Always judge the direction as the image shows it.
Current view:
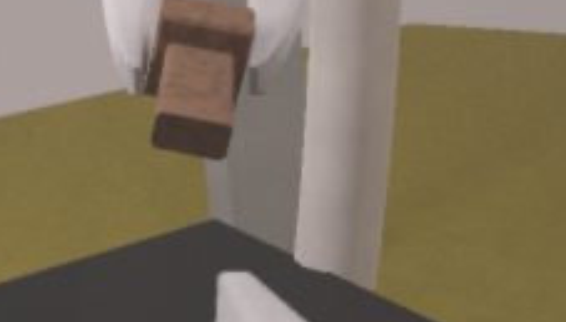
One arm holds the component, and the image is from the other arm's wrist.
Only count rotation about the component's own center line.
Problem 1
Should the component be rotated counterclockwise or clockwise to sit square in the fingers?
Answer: Counterclockwise
